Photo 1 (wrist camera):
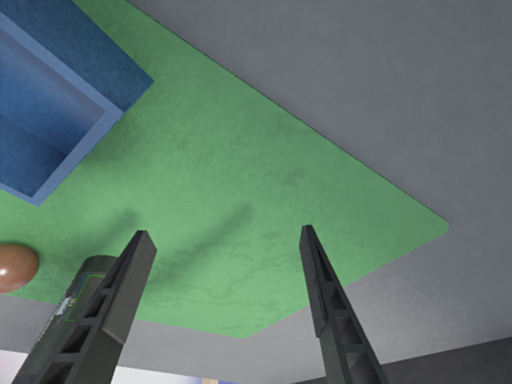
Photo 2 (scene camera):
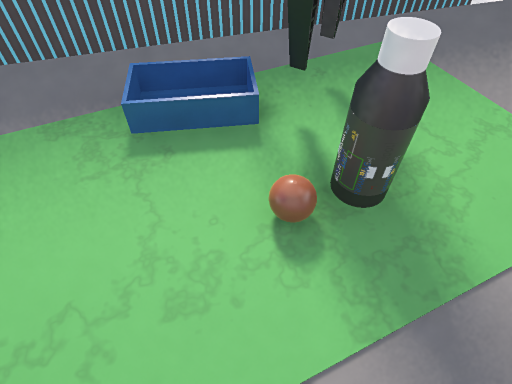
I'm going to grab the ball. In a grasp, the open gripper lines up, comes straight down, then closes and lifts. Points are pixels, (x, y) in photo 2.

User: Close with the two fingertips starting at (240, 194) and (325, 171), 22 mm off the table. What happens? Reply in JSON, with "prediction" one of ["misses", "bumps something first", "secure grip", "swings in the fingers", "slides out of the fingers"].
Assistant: {"prediction": "bumps something first"}
